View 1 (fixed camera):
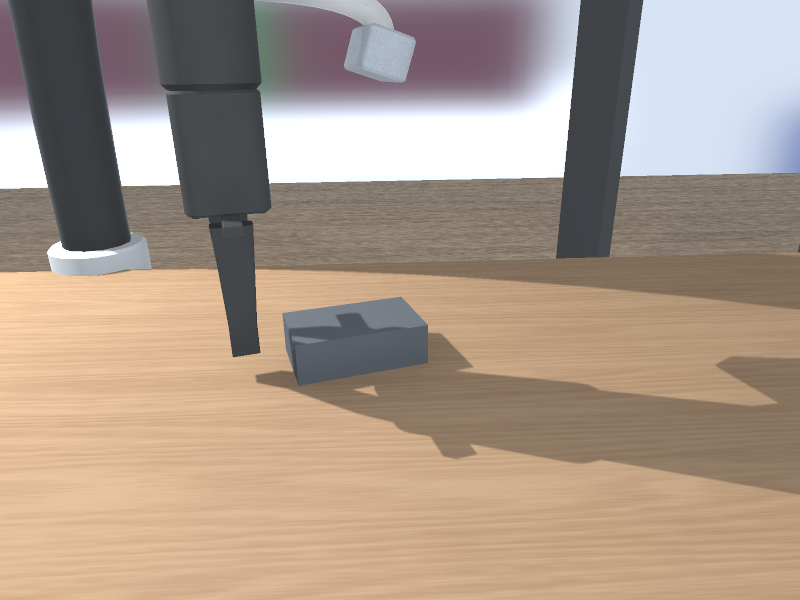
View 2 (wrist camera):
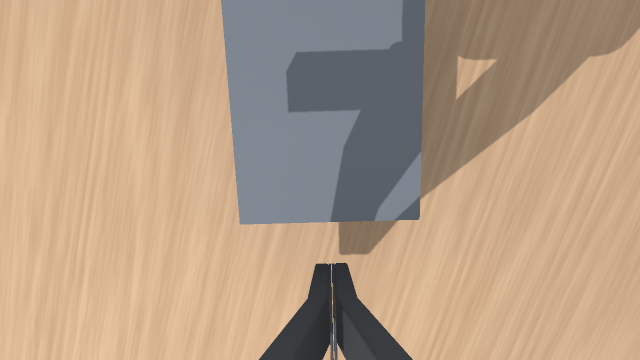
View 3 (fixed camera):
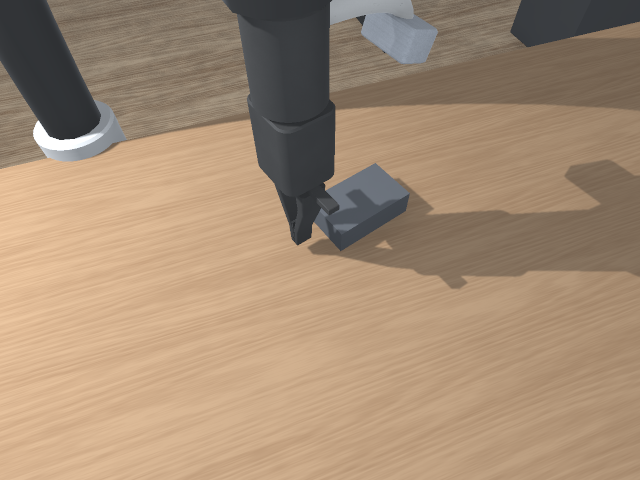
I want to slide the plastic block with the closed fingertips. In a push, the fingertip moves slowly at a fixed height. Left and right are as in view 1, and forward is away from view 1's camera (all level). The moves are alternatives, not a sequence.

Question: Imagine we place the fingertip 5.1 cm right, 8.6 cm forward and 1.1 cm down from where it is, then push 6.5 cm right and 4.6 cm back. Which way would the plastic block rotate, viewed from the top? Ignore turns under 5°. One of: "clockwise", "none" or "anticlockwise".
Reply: clockwise

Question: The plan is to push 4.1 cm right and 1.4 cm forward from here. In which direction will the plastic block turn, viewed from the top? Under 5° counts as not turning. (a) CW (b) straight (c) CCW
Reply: b

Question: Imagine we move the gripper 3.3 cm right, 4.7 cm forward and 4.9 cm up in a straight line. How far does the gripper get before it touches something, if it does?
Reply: All the way

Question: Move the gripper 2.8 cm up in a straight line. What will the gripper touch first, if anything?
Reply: Nothing

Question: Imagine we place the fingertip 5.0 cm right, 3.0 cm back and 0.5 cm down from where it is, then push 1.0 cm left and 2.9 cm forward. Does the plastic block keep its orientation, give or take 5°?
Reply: No.

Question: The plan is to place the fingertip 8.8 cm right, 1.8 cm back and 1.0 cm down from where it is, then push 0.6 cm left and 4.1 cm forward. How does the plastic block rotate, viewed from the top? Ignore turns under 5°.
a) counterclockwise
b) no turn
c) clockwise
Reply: a

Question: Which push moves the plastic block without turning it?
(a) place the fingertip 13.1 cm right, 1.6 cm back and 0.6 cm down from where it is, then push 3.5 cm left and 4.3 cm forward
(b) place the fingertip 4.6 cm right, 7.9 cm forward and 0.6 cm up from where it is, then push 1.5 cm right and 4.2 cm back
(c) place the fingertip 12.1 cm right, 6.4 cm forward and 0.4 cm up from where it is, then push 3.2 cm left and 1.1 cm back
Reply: (b)

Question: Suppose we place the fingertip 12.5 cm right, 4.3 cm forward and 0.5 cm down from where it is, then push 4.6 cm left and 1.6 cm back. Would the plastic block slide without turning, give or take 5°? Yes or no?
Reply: Yes

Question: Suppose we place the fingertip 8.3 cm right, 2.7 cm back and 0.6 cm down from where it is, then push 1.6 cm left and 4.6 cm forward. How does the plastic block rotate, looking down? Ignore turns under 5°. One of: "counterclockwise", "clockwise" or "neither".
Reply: neither

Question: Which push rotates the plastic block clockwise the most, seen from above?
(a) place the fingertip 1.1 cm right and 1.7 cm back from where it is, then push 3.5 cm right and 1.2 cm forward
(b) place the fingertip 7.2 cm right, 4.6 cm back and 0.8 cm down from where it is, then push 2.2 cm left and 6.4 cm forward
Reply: (b)
